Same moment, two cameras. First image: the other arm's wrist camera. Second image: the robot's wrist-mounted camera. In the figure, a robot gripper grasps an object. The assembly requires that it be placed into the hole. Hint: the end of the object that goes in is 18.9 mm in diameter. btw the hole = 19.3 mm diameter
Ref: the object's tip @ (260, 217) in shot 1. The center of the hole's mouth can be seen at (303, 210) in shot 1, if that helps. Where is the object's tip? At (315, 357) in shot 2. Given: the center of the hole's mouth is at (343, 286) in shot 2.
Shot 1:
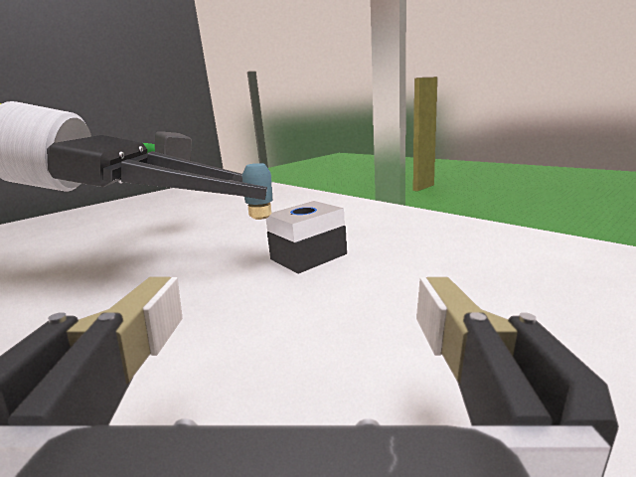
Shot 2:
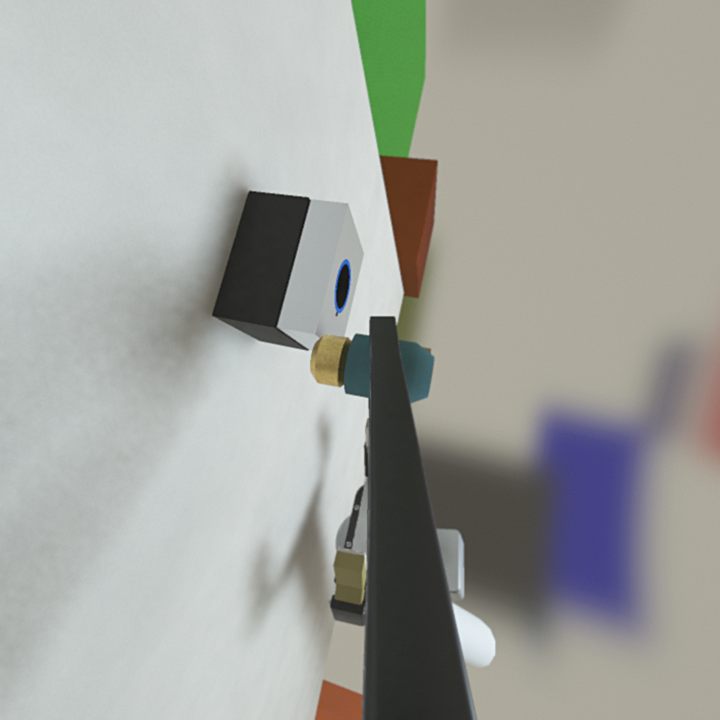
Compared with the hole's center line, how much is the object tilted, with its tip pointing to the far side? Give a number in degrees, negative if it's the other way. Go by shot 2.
-2
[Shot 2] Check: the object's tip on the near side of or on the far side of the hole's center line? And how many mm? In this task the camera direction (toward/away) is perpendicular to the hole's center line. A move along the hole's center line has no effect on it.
near side, 21.9 mm
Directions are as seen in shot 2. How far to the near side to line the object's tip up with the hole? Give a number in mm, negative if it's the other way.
-21.9
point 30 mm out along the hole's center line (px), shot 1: (300, 176)
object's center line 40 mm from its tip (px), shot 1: (256, 168)
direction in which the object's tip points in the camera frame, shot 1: [0.03, 0.93, 0.36]
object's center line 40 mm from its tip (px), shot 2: (422, 375)
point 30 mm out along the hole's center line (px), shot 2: (412, 297)
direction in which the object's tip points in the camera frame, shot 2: [-0.97, -0.16, 0.16]
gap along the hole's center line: 0.5 mm
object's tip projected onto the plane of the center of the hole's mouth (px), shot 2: (314, 357)
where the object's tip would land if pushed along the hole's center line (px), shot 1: (260, 217)
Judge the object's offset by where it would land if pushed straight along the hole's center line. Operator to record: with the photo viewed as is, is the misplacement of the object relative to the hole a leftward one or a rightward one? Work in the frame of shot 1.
Leftward
